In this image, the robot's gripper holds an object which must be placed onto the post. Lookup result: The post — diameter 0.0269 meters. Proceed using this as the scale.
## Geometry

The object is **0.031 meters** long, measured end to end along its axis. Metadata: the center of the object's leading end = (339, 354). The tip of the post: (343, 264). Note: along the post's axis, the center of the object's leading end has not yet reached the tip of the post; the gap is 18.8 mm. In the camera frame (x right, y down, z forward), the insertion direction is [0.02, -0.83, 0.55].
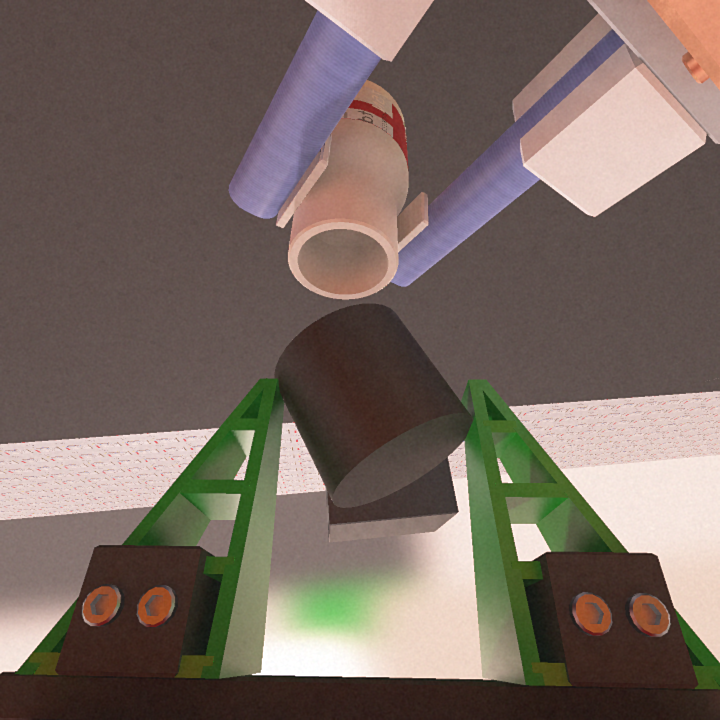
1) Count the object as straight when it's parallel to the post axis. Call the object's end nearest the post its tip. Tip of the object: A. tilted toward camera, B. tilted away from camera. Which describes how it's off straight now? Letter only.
B
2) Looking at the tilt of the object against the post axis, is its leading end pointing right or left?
left
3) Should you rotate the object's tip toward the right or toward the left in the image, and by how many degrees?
Toward the right, 29°
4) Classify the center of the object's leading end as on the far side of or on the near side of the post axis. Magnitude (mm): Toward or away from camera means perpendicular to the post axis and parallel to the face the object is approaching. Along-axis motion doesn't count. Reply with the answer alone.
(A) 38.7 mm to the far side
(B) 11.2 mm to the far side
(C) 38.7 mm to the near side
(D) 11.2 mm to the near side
B
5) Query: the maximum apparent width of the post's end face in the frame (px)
106
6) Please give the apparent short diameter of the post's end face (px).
77
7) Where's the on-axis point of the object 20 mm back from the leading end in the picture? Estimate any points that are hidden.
(379, 421)
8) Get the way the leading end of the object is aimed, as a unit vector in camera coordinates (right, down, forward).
[-0.46, -0.73, 0.50]
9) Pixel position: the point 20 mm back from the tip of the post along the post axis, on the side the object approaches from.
(339, 330)
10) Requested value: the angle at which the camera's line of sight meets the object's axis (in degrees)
58
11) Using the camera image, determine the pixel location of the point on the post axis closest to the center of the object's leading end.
(339, 326)
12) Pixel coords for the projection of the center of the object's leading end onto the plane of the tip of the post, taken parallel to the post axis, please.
(342, 295)
